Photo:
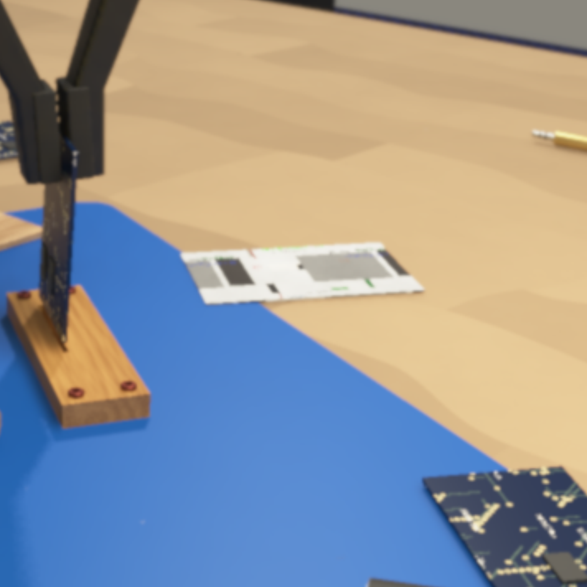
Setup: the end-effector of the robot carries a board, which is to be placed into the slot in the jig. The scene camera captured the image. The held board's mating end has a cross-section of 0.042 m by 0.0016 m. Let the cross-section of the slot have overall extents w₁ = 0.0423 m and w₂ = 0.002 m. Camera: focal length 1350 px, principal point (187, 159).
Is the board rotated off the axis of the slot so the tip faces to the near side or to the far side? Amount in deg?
0 degrees
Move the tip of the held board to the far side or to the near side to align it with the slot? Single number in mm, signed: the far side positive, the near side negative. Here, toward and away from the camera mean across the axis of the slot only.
0.0
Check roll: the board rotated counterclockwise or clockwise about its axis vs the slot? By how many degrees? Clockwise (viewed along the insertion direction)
1 degree clockwise
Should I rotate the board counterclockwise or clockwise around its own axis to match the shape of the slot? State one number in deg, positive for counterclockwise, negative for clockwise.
1
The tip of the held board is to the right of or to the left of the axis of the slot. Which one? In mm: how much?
0.1 mm left
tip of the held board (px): (52, 318)
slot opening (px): (52, 327)
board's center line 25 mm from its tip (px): (56, 249)
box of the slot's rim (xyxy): [37, 304, 69, 352]
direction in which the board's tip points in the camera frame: [-0.08, 0.96, 0.27]
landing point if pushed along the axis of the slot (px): (52, 327)
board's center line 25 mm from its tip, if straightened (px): (50, 249)
